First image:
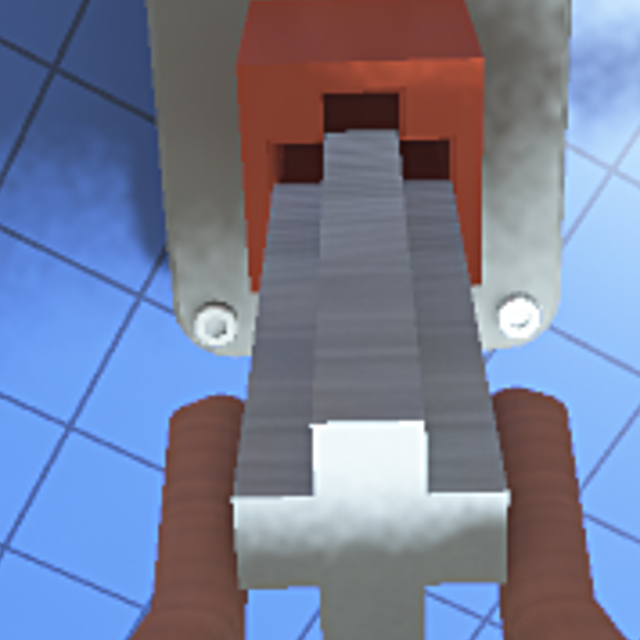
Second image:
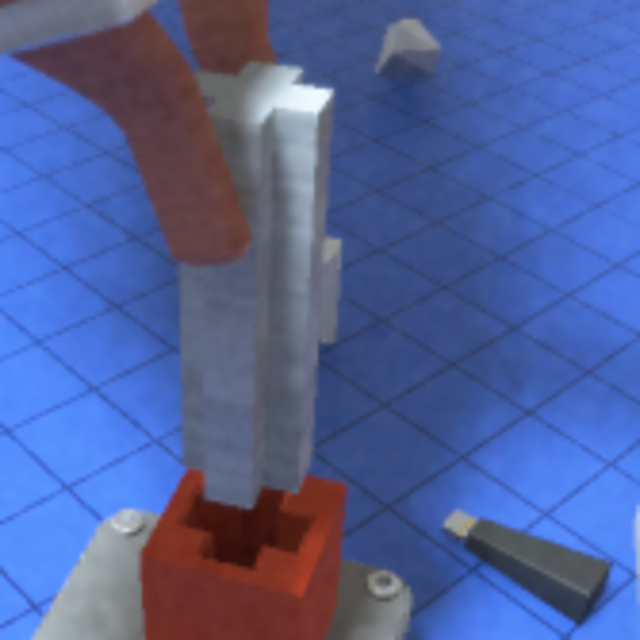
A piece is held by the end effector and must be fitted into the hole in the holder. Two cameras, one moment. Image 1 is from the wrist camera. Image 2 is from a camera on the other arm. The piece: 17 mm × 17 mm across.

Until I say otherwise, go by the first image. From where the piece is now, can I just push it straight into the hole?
Yes. It's lined up and straight, so push it straight in.
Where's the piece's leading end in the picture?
[363, 217]
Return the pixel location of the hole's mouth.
[362, 179]
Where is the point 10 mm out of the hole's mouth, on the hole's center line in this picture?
[364, 214]
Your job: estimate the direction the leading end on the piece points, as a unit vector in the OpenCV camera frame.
[0.00, -0.45, 0.89]
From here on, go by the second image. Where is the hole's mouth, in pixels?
[246, 518]
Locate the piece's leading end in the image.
[247, 465]
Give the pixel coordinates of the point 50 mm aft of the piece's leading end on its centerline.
[253, 145]
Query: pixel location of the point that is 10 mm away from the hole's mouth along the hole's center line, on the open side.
[247, 468]
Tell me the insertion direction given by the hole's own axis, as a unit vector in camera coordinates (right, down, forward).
[-0.02, 0.80, 0.61]
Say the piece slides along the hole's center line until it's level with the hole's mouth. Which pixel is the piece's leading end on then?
[246, 518]
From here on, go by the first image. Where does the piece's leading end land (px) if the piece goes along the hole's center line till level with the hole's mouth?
[361, 180]
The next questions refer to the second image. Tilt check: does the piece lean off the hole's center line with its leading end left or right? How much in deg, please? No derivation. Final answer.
0°
